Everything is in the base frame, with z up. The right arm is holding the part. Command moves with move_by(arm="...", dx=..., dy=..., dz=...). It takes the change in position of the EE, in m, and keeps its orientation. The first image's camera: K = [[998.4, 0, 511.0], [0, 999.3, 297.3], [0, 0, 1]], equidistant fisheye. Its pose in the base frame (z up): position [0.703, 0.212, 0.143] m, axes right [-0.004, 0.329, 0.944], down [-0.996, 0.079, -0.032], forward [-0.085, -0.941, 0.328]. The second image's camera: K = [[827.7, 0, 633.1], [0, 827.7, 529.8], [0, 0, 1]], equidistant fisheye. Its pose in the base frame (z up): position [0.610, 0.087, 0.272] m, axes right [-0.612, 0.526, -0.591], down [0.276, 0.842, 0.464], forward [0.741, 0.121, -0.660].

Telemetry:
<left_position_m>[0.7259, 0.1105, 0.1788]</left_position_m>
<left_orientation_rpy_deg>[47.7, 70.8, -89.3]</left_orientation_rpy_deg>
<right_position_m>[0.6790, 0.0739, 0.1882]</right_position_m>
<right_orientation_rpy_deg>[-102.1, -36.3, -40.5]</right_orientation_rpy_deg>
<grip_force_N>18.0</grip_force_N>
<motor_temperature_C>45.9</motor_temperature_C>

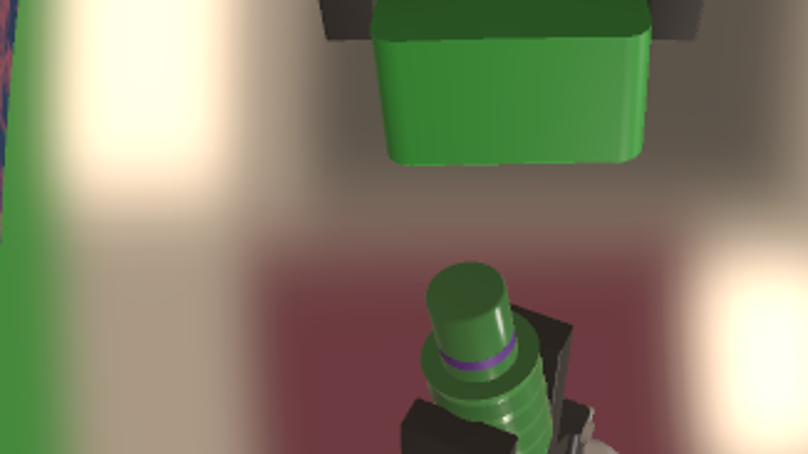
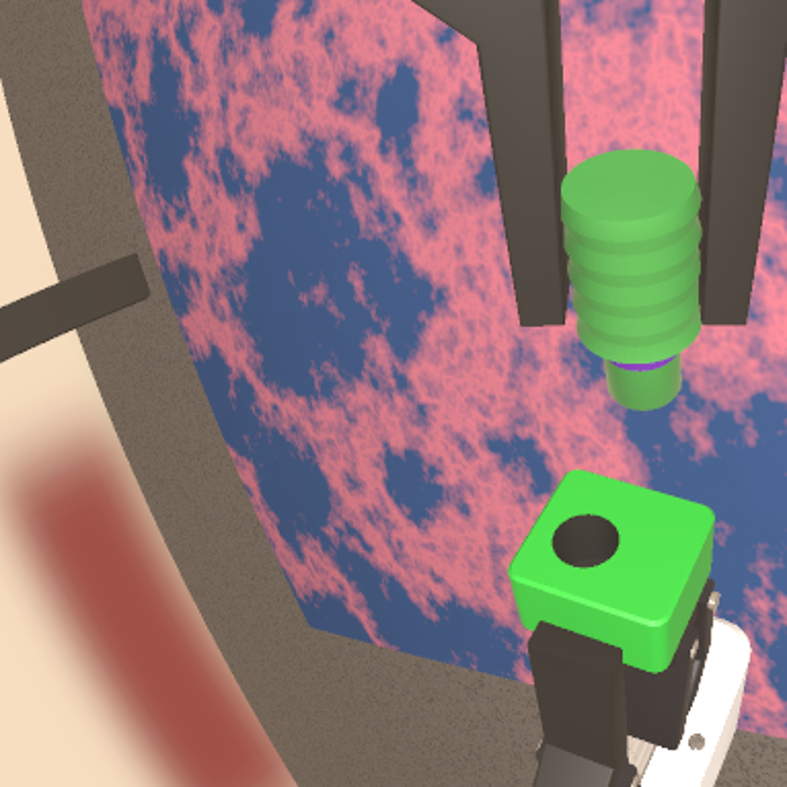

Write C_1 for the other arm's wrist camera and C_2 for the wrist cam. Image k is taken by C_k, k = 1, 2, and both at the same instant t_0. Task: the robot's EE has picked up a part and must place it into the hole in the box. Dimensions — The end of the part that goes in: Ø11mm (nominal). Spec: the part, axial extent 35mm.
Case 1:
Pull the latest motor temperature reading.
45.9 C

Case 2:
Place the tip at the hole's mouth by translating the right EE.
move_by(arm="right", dx=0.0278, dy=0.0170, dz=0.0030)

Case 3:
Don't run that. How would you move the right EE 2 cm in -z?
move_by(arm="right", dx=0.0000, dy=0.0000, dz=-0.0200)
